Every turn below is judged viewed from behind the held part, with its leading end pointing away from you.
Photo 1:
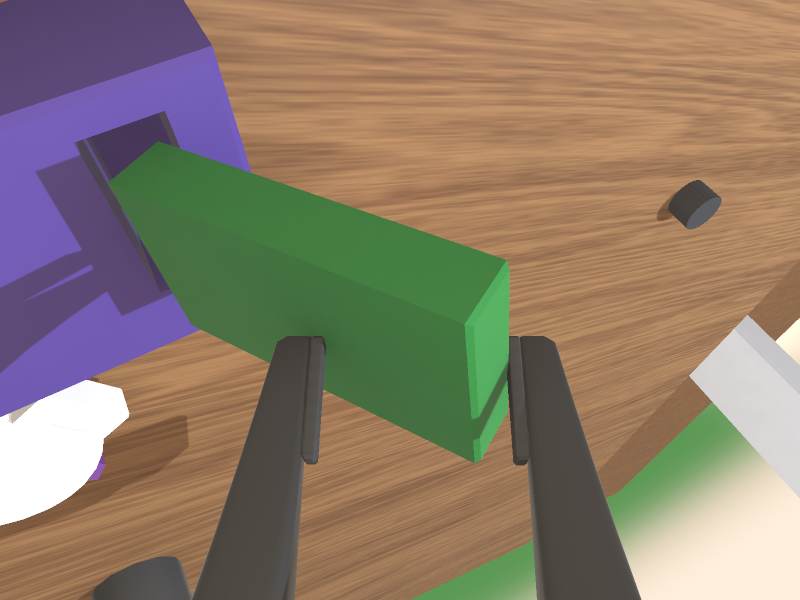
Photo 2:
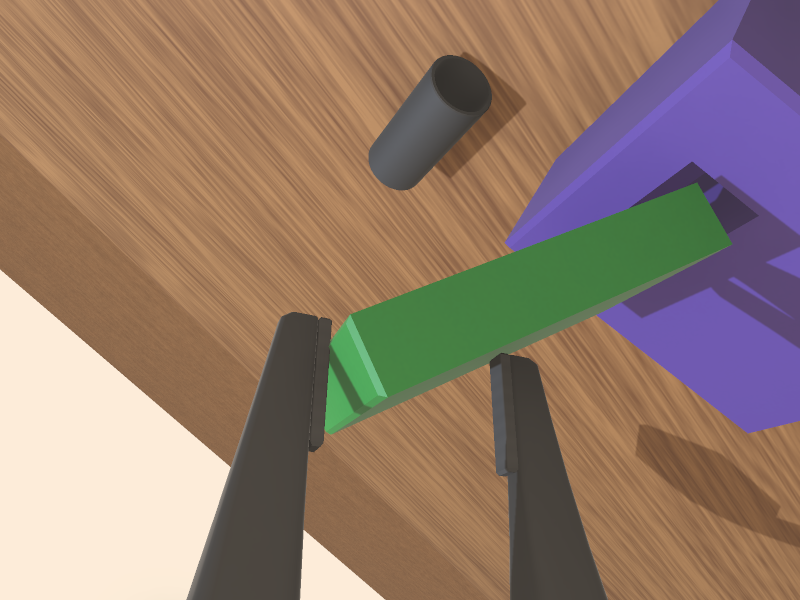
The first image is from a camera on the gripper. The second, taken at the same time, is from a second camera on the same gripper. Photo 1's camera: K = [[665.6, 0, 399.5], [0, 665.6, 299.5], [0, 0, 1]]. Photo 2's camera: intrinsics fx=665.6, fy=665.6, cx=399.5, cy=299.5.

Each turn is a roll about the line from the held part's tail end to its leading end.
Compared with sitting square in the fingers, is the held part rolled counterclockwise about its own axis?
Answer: yes
